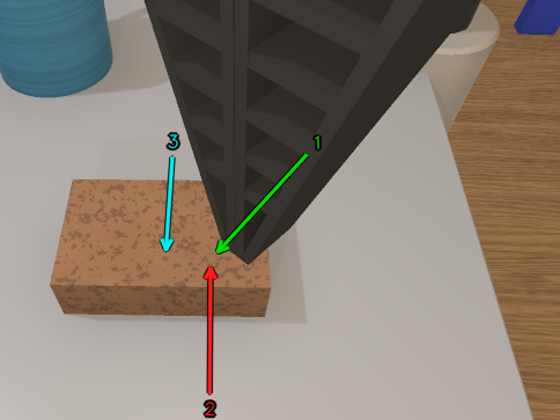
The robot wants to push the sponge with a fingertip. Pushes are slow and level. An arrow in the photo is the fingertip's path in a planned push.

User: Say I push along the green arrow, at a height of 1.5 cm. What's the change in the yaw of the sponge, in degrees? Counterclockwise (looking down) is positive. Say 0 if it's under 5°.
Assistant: -19
